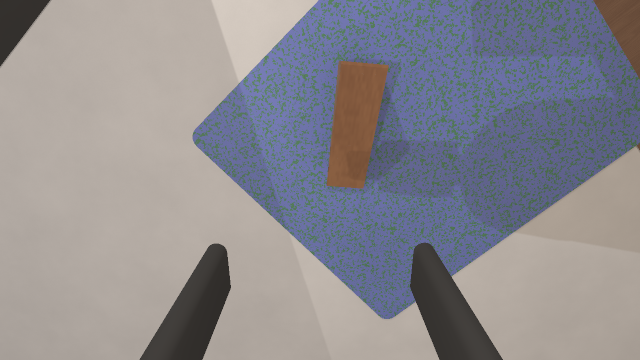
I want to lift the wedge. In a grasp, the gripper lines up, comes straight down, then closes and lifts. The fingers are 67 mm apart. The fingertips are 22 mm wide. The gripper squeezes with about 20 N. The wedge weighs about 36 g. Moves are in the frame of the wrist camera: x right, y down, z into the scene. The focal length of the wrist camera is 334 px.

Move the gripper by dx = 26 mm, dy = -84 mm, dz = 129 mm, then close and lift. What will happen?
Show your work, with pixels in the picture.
Open fingertips: [309, 112] and [398, 111]
Their height above the table: 12 mm
Way in: clear.
The fingers overlap it by 17 mm from their tips.
Width at the pads: 31 mm
Once gripped, the pads press on it about 5° from head-on.
Weight: about 36 g
Center of mass: [355, 112], 1 mm horizontally from the middle of where it's gripped
The pads can hold that.
Answer: It's held firmly, and lifts cleanly.

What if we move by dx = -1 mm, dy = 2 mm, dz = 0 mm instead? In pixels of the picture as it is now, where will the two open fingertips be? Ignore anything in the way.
[225, 275] and [408, 274]
